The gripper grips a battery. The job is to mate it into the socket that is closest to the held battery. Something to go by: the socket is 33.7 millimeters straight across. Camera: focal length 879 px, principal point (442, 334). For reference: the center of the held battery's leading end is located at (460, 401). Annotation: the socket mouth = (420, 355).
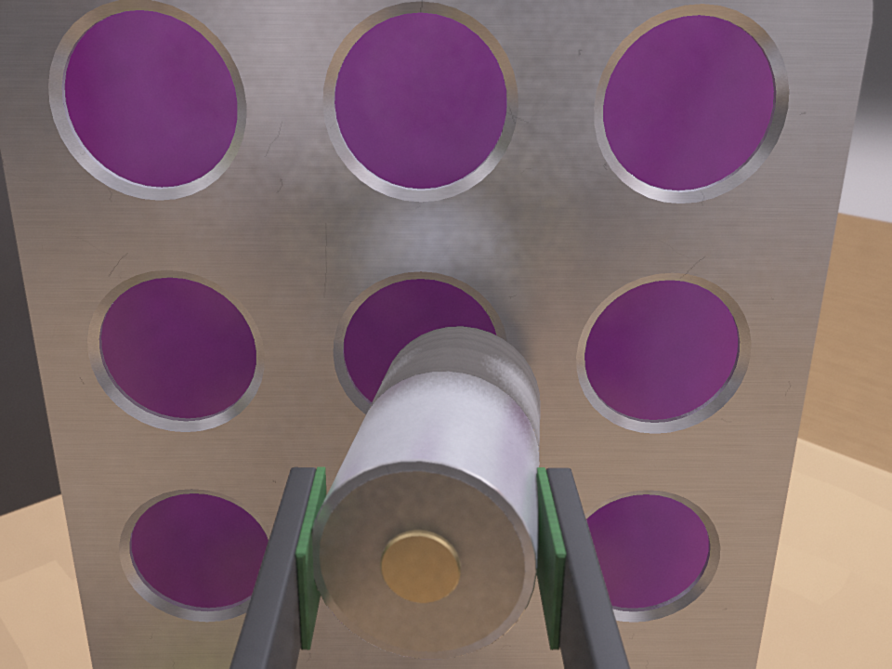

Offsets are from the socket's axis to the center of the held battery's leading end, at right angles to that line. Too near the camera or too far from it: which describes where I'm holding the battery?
Too far from it.
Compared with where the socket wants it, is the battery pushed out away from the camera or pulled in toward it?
Pushed out
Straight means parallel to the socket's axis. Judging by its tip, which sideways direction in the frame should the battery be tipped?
Left
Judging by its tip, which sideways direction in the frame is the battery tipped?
Right
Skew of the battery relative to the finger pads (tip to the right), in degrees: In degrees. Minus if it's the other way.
7
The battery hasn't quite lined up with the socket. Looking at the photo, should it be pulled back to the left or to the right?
It should be pulled back to the left.
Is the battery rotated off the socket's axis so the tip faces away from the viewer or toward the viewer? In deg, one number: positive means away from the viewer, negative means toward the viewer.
4
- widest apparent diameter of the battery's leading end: 158 px
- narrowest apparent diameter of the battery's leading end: 144 px
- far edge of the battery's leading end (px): (460, 472)
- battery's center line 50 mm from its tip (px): (430, 525)
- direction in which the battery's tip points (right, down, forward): [0.11, -0.31, 0.94]
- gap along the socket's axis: 9.0 mm
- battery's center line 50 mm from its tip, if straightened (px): (470, 543)
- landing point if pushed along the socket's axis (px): (459, 383)
